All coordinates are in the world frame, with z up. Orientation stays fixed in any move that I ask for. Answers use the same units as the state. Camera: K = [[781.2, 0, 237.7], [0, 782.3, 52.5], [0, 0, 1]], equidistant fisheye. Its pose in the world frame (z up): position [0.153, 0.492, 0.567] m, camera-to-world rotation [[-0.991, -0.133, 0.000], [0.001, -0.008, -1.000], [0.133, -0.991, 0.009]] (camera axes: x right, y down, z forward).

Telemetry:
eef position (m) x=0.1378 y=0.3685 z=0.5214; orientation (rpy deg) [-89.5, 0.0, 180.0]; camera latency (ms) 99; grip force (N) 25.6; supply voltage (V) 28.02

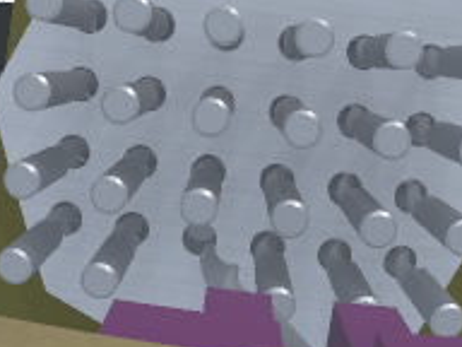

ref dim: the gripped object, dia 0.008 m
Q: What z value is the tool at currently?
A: 0.5214
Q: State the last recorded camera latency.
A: 99 ms
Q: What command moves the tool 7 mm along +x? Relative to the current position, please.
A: x=0.0070 y=0.0000 z=0.0000
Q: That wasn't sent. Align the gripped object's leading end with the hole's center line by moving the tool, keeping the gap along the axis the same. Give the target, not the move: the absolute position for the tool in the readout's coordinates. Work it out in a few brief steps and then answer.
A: Now at x=0.1378 y=0.3685 z=0.5214
Move by x=0.0031 y=0.0000 z=-0.0033
x: 0.1378 + 0.0031 = 0.1409
y: 0.3685 + 0.0000 = 0.3685
z: 0.5214 - 0.0033 = 0.5181
Final answer: x=0.1409 y=0.3685 z=0.5181
